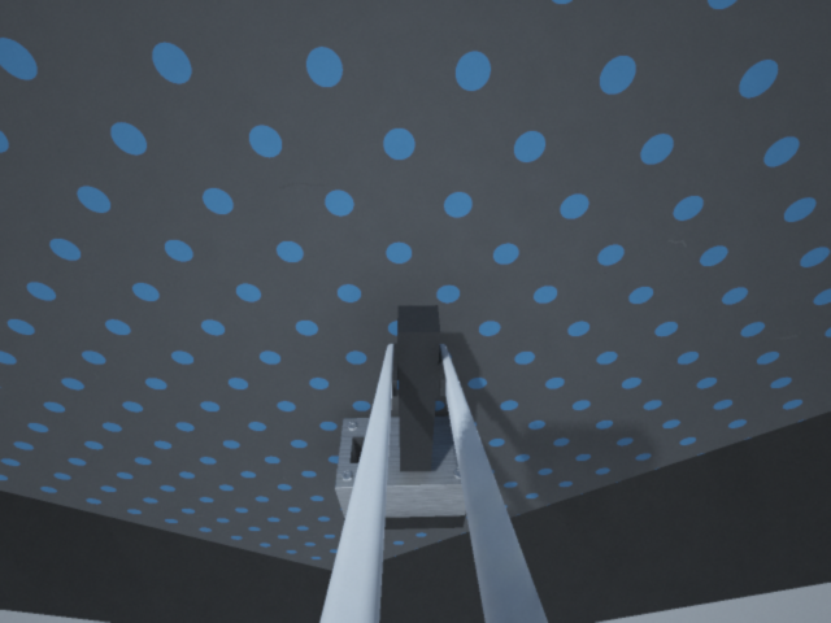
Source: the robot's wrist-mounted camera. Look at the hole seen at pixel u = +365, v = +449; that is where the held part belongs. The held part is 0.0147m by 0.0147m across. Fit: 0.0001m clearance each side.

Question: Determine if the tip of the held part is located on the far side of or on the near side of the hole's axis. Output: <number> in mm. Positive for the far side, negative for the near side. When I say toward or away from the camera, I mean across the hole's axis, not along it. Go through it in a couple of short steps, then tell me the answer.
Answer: Leading end at [415, 457], hole at [365, 449]
Gap along the axis ≈ 7.5 mm
Pushed straight in, it lands at [415, 465]
Its miss has a component of 21.9 px to the near side
Scale that way ≈ 1.85 px/mm
Offset = 21.9 / 1.85 = 11.8 mm
Answer: -11.8
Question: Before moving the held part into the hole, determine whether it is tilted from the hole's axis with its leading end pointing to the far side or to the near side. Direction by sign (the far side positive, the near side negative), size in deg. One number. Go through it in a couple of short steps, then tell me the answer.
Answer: If it were straight, the held part would be seen about 27° from end-on
It's seen about 31° from end-on
Its back end leans 31 - 27 = 4° to the far side, so its leading end points to the near side
Answer: -4
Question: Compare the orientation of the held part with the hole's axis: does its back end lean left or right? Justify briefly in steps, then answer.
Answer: Leading end at [415, 457]
50 mm back along its center line: [416, 391]
If it were straight, that would be at [414, 398]
The difference has a component of 3.3 px right
At about 2.44 px/mm, that's 3.3 / 2.44 = 1.4 mm
Its back end leans asin(1.4 / 50) = 2° that way, so its leading end points left
Answer: Right
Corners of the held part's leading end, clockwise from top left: [400, 444], [429, 444], [430, 471], [400, 472]
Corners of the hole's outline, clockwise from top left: [352, 436], [380, 436], [379, 462], [349, 463]
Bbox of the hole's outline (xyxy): [349, 436, 380, 463]
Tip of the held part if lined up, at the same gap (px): [364, 442]
